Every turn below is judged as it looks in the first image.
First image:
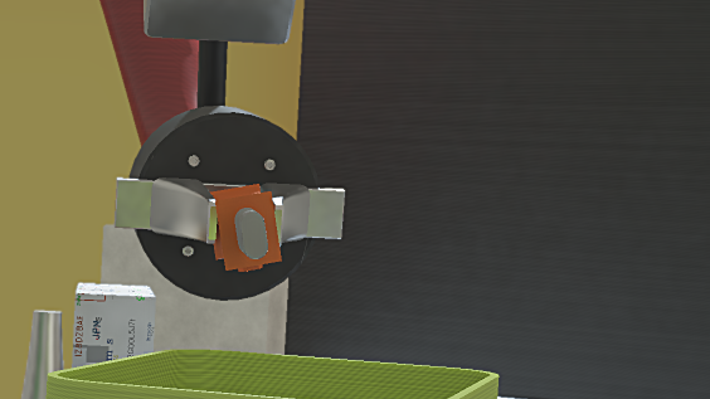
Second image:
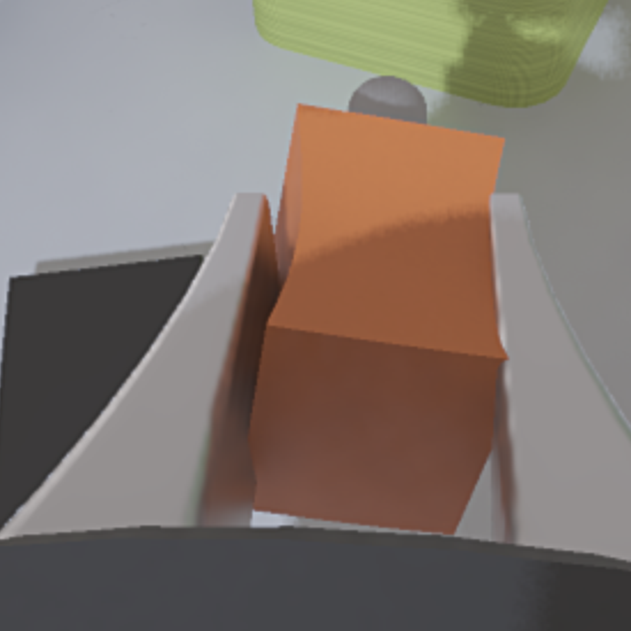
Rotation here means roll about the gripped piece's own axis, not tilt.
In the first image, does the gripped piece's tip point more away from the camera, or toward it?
toward

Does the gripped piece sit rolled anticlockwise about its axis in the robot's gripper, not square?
yes

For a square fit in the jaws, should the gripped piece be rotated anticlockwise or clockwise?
clockwise
